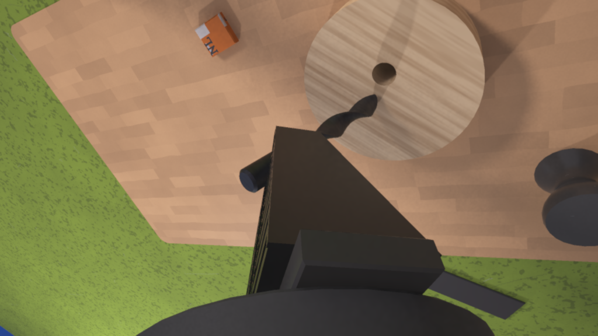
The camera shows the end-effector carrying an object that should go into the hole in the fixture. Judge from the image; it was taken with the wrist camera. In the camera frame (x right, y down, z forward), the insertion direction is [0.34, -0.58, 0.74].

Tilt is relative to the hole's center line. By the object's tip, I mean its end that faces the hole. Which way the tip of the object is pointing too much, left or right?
It points too much to the right.
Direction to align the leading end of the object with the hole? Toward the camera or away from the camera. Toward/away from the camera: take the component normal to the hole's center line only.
Toward
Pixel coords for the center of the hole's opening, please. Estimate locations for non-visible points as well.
(384, 74)
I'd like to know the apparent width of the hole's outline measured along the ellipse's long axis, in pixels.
24 px
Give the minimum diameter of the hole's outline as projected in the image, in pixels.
23 px
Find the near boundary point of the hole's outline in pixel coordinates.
(388, 63)
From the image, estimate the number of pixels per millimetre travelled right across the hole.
2.3
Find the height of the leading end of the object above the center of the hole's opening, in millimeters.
1.9 mm
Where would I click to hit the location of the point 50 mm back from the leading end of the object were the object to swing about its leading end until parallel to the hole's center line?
(347, 164)
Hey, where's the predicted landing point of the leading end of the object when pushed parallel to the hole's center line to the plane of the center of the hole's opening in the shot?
(374, 101)
